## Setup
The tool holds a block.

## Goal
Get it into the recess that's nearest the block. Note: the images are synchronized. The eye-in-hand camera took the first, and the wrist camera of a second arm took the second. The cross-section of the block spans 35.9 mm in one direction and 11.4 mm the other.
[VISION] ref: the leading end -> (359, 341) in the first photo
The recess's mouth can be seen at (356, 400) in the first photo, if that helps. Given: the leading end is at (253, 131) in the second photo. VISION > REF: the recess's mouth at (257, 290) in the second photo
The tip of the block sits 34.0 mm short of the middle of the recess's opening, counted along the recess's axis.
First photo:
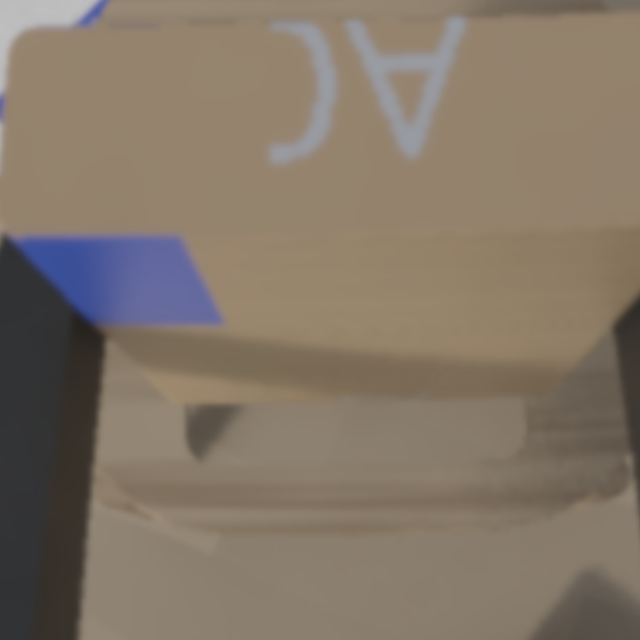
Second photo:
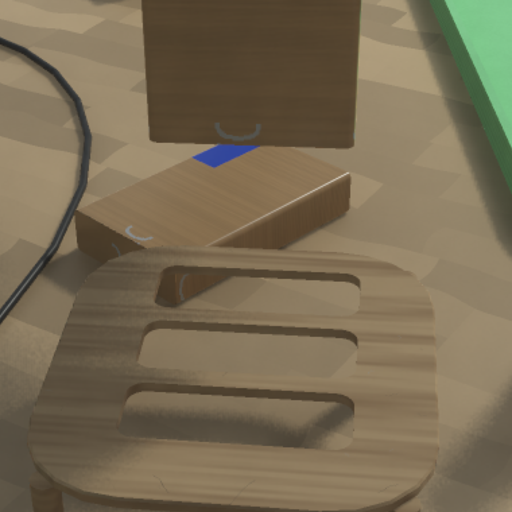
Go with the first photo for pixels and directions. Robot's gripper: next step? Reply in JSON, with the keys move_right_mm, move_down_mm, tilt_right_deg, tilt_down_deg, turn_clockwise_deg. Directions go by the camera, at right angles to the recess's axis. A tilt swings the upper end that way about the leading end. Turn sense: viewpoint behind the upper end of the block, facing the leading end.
{"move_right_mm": -0.7, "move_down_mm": 0.8, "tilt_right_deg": 0, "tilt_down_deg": 0, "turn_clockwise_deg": 0}

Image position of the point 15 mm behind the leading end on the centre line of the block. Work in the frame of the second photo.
(252, 50)

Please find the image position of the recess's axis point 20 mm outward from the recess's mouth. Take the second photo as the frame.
(257, 199)

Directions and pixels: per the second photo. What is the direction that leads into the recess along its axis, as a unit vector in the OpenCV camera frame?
[0.02, 0.81, 0.59]

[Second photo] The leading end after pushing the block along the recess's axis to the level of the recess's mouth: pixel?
(253, 292)

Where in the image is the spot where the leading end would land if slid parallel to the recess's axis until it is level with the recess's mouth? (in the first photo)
(362, 393)
